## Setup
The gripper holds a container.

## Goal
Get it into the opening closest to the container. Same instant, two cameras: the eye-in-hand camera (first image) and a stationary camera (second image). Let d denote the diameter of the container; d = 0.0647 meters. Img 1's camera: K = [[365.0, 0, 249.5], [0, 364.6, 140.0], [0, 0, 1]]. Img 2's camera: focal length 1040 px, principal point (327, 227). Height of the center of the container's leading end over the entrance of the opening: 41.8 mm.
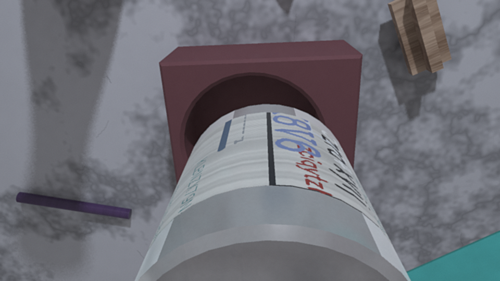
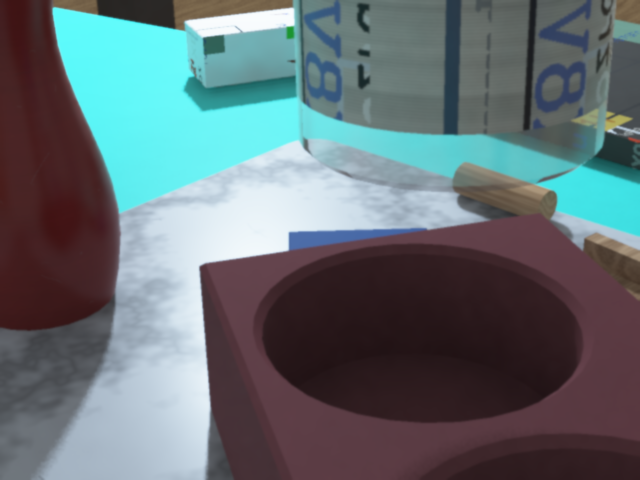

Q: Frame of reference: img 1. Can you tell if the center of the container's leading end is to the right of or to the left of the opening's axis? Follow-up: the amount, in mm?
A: 7 mm right

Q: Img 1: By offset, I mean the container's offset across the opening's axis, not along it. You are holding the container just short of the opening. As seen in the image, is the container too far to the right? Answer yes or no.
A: Yes

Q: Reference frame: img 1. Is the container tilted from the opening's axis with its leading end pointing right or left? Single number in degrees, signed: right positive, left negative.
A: 0

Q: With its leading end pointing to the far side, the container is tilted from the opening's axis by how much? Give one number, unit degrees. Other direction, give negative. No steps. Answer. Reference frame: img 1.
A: 2

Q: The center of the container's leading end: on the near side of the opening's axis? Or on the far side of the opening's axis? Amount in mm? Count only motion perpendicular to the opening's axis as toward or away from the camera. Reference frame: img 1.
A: 4 mm to the near side

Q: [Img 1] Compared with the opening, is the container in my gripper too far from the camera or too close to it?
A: It's too close to the camera.
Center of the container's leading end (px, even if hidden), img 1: (267, 178)
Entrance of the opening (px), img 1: (253, 145)
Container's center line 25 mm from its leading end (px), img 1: (267, 212)
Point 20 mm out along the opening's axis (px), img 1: (252, 163)
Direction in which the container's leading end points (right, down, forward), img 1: [0.03, -0.37, 0.93]
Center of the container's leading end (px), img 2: (448, 139)
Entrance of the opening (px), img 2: (421, 320)
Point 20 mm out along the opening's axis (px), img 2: (423, 242)
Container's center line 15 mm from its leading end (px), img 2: (450, 71)
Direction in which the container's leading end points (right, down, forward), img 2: [0.03, 0.91, 0.41]
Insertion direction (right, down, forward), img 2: [0.02, 0.90, 0.44]
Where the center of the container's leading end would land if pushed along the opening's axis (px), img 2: (442, 307)
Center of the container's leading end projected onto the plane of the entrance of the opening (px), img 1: (266, 137)

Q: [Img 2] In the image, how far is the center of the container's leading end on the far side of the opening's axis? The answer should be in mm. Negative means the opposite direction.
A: 6

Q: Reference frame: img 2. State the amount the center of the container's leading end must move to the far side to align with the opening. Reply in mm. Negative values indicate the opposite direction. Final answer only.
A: -6
